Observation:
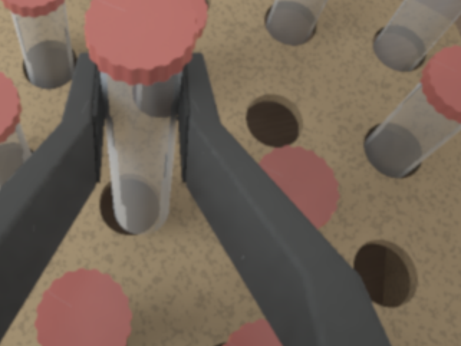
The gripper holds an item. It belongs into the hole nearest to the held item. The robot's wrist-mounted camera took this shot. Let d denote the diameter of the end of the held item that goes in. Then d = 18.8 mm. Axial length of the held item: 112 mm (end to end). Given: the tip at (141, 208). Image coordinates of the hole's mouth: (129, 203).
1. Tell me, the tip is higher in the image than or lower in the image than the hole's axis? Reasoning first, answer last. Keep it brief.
Tip at (141, 208), hole at (129, 203)
Gap along the axis ≈ 7.5 mm
Pushed straight in, it lands at (141, 213)
Its miss has a component of 10.0 px toward the bottom of the picture
Scale that way ≈ 2.81 px/mm
Offset = 10.0 / 2.81 = 3.6 mm
=> lower
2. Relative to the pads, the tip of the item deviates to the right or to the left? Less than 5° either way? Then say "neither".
neither
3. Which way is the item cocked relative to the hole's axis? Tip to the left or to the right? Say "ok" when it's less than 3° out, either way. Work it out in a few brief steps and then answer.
Tip at (141, 208)
50 mm back along its center line: (141, 147)
If it were straight, that would be at (146, 162)
The difference has a component of 5.2 px to the left
At about 3.54 px/mm, that's 5.2 / 3.54 = 1.5 mm
Its upper end leans asin(1.5 / 50) = 2° that way, so its tip points to the right
=> ok
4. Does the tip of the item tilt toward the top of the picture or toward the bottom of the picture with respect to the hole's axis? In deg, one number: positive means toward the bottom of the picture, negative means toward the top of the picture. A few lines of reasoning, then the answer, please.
Tip at (141, 208)
50 mm back along its center line: (141, 147)
If it were straight, that would be at (146, 162)
The difference has a component of 14.7 px toward the top of the picture
At about 3.42 px/mm, that's 14.7 / 3.42 = 4.3 mm
Its upper end leans asin(4.3 / 50) = 5° that way, so its tip points toward the bottom of the picture
=> 5
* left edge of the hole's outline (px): (99, 203)
